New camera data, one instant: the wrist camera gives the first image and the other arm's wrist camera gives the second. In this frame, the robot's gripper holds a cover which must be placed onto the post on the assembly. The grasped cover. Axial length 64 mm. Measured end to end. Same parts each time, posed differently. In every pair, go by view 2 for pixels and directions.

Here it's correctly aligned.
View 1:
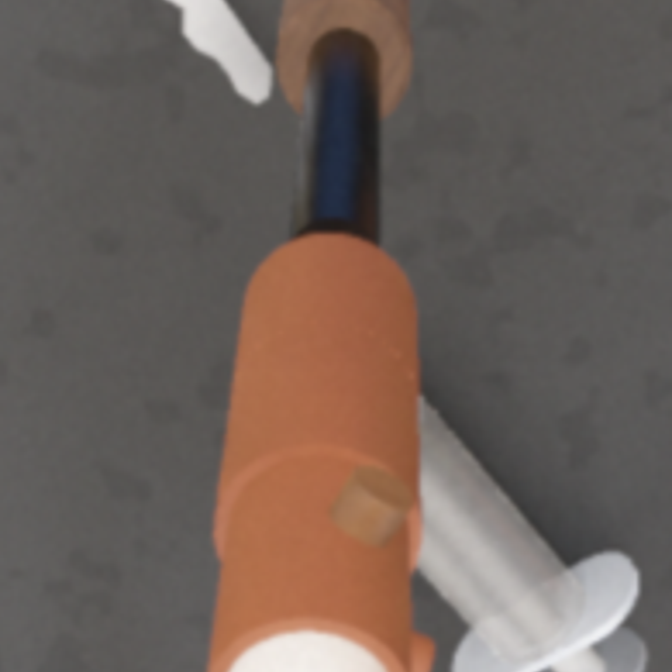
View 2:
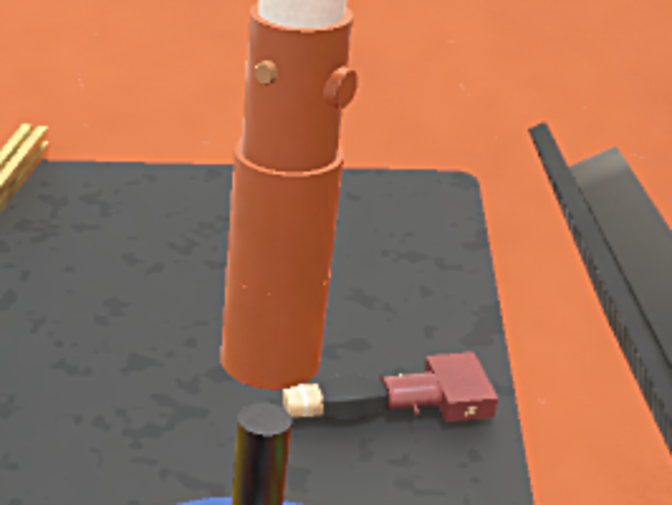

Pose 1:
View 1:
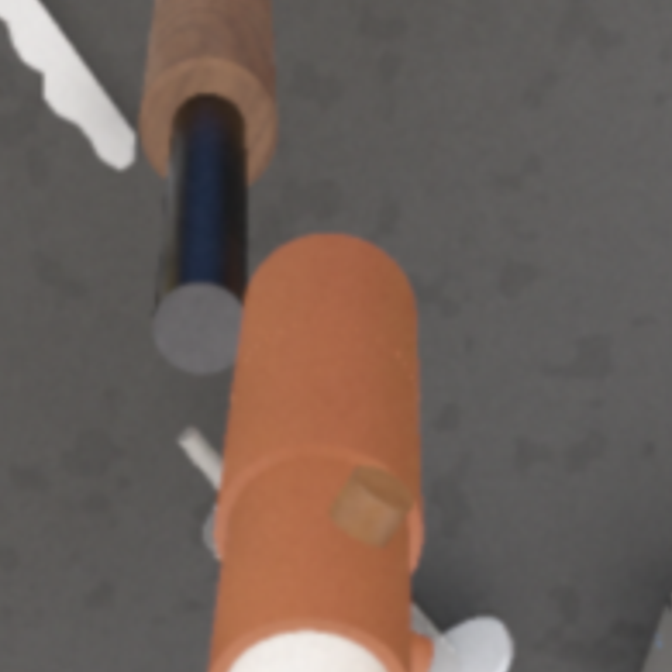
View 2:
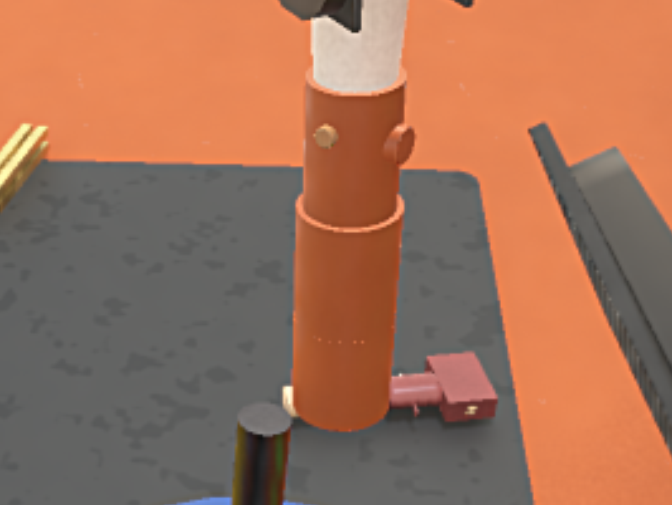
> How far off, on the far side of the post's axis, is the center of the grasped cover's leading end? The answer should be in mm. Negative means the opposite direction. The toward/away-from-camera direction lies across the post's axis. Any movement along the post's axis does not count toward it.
1.9
